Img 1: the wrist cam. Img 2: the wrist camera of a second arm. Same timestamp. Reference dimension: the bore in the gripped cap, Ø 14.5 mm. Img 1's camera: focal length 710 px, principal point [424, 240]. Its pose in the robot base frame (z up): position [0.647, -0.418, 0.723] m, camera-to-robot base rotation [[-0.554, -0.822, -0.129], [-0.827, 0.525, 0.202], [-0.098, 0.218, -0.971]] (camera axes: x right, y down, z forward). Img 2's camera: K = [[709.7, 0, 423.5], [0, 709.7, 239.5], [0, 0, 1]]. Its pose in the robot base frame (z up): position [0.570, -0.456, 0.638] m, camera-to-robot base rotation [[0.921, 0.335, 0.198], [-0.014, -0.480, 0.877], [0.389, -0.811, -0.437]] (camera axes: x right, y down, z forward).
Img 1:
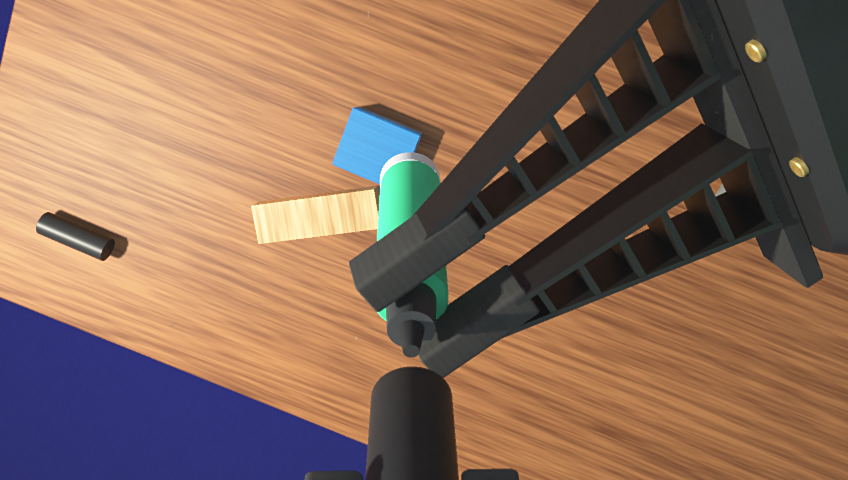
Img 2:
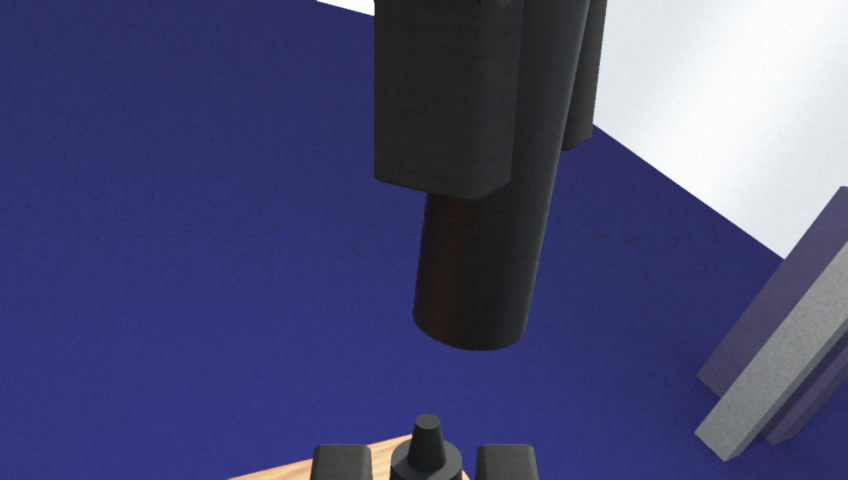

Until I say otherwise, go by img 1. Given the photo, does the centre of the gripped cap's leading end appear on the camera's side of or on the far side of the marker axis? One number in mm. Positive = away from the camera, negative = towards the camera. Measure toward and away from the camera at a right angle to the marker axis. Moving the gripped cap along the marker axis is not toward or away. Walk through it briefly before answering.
Img 1: leading end at [411, 397], marker at [411, 351]
Img 2: leading end at [468, 319], marker at [427, 421]
Let g be the gap along the axis, d the offset away from img 1's camera, and s the offset to the right in img 1
s ≈ 0.0 mm
In img 1 it looks 9.7 mm out along the axis: 0.68 g + 0.73 d = 9.7
In img 2 it looks 5.7 mm across the axis (right is positive): -0.85 d - 0.52 s = 5.7
Solving: g = 21.5 mm, d = -6.7 mm
=> -6.7
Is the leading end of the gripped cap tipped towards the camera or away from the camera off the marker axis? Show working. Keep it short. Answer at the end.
Leading end at [411, 397]
20 mm back along its center line: [412, 469]
If it were straight, that would be at [412, 476]
The difference has a component of 6.4 px towards the camera
At about 3.44 px/mm, that's 6.4 / 3.44 = 1.9 mm
Its back end leans asin(1.9 / 20) = 5° that way, so its leading end points away from the camera
=> away
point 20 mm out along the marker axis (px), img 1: [411, 414]
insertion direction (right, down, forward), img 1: [-0.02, -0.56, 0.83]
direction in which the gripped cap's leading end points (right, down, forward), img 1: [-0.02, -0.48, 0.88]
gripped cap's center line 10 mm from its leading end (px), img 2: [477, 261]
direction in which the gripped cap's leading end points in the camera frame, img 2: [-0.10, 0.90, 0.42]
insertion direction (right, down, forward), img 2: [-0.03, 0.92, 0.38]
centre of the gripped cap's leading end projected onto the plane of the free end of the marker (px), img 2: [462, 435]
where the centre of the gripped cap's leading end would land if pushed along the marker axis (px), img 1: [411, 330]
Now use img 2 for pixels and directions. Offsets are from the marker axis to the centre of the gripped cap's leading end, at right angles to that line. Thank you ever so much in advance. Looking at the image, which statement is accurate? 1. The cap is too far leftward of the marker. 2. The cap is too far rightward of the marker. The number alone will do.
2
